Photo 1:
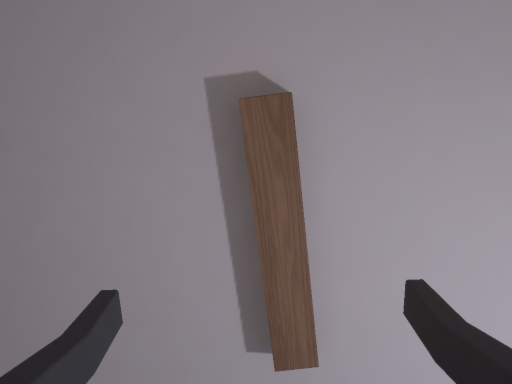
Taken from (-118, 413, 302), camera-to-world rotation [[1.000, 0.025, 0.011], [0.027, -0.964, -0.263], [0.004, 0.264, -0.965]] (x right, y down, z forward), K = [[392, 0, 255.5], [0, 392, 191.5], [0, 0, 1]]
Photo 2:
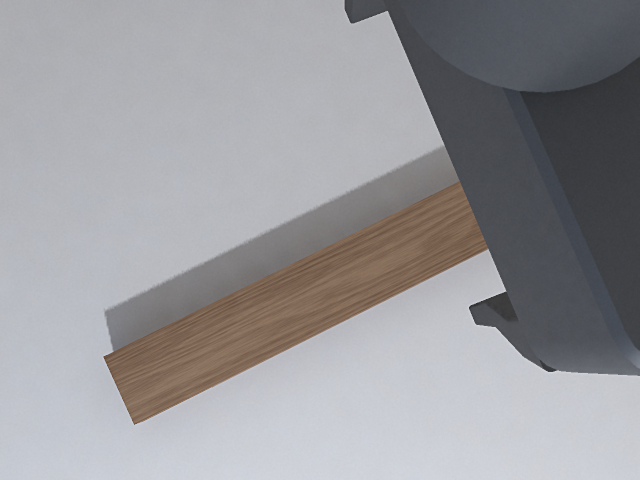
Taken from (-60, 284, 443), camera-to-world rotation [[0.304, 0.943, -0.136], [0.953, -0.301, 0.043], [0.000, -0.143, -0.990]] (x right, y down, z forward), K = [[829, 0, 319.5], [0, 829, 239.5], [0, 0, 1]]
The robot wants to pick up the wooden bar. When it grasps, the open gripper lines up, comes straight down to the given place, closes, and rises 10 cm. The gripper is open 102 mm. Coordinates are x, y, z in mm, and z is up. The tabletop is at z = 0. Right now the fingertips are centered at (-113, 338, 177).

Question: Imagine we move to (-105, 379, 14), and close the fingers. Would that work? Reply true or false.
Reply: true

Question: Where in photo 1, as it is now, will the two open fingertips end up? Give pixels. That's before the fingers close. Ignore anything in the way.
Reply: (201, 136) and (340, 131)

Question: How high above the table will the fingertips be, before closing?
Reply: 14 mm

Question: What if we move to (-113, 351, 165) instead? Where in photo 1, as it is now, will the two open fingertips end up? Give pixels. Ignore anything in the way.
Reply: (128, 260) and (397, 251)

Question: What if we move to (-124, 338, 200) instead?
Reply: (61, 347) and (397, 336)
